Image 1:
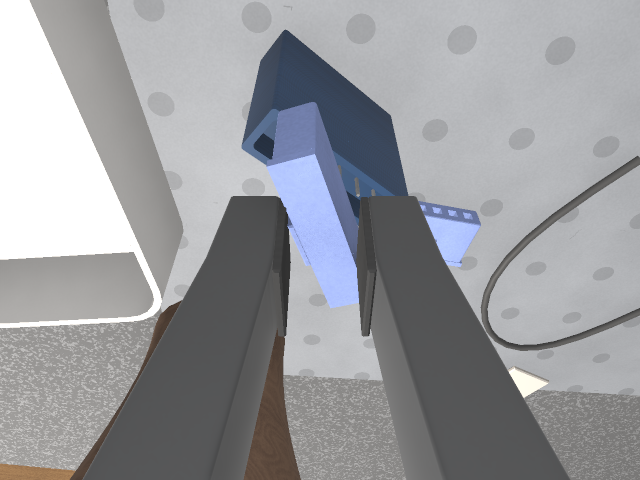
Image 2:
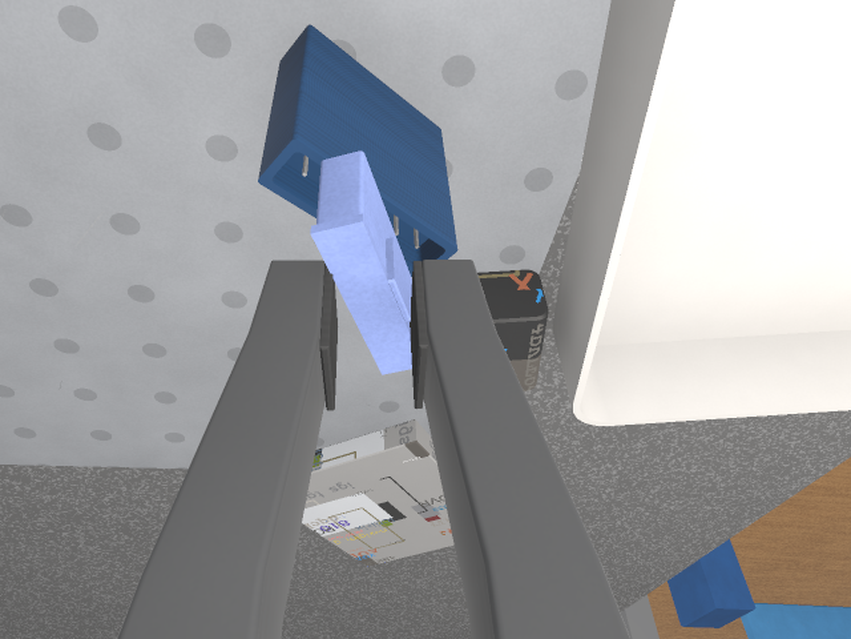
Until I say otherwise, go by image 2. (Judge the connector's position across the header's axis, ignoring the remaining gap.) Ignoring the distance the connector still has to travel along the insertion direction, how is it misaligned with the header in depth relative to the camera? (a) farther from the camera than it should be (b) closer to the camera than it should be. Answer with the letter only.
a

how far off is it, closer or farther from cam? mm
farther, 1.7 mm

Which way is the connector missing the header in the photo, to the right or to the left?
It's missing it to the right.

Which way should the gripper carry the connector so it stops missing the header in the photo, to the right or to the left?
It should carry it to the left.

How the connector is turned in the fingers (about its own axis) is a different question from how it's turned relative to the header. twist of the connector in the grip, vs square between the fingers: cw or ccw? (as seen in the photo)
ccw

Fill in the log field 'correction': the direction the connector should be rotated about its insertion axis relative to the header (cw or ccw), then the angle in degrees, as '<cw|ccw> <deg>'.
ccw 33.2
